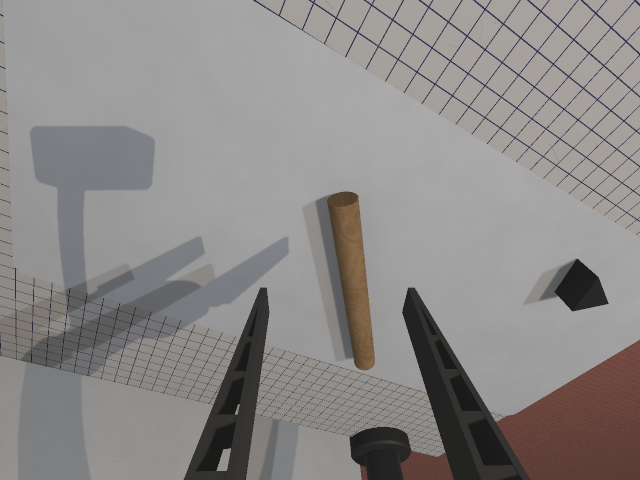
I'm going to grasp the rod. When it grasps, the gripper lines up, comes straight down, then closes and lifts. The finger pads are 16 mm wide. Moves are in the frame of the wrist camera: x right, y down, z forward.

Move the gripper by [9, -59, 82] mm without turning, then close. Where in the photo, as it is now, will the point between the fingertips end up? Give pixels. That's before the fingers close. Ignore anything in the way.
[342, 198]

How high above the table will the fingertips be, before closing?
13 mm

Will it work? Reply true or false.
true

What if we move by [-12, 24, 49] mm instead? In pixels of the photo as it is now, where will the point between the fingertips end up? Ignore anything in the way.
[313, 324]

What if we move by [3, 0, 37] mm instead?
[338, 288]

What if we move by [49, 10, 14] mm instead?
[431, 313]

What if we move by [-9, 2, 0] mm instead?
[317, 304]
